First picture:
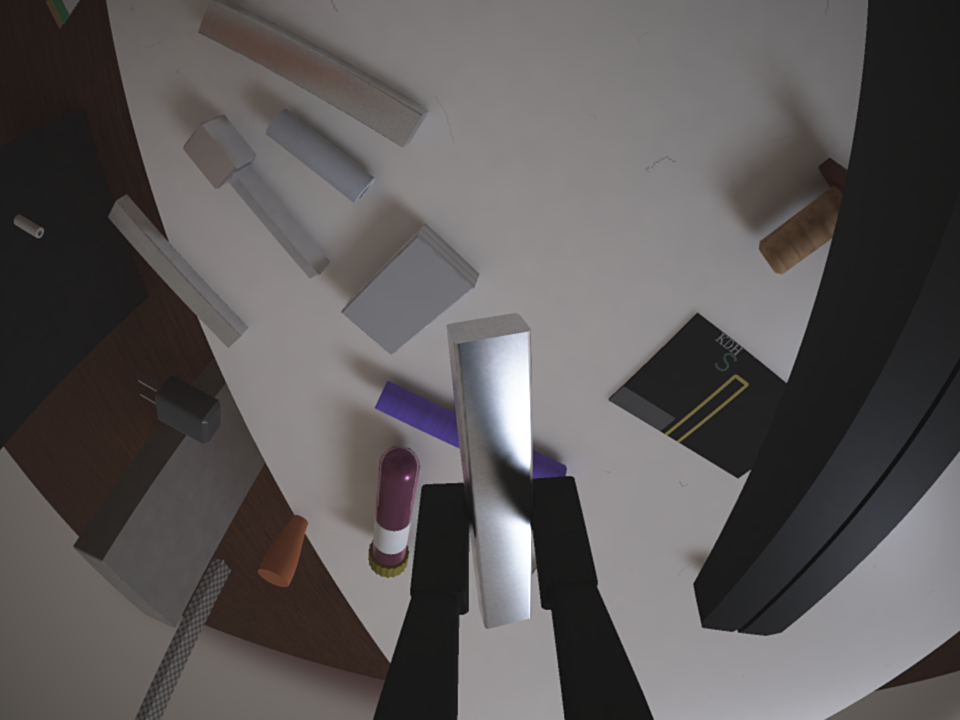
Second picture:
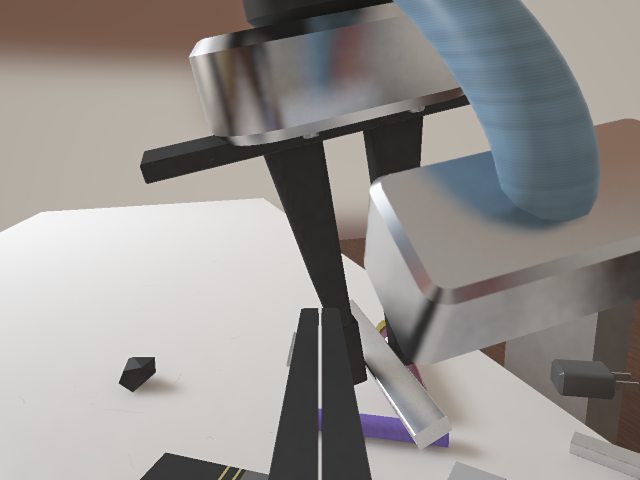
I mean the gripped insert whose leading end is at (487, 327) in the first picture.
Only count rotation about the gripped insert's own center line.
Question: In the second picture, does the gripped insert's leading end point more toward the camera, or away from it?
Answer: toward

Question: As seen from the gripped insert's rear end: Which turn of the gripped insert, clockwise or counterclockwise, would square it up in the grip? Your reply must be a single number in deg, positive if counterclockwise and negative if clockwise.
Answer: 13.2

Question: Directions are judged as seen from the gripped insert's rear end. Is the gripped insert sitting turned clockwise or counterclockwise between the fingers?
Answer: clockwise
